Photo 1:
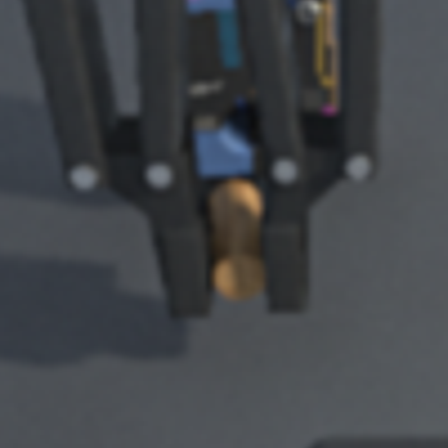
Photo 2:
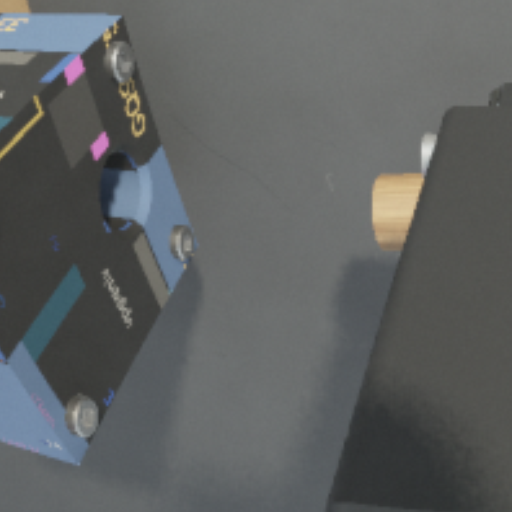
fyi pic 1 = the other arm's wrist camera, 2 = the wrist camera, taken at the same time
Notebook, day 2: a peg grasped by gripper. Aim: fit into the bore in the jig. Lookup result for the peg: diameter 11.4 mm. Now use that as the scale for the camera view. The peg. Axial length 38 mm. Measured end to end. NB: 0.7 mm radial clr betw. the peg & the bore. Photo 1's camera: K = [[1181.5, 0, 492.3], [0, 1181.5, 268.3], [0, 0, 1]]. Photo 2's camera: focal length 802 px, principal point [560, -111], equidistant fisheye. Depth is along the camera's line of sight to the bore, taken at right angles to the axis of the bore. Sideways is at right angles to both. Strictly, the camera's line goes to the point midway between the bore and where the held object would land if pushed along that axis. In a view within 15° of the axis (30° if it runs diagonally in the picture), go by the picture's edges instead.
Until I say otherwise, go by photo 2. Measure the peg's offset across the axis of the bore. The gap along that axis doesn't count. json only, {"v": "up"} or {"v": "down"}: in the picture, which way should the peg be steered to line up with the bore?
{"v": "up"}
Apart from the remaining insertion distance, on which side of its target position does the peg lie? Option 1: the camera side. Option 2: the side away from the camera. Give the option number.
2
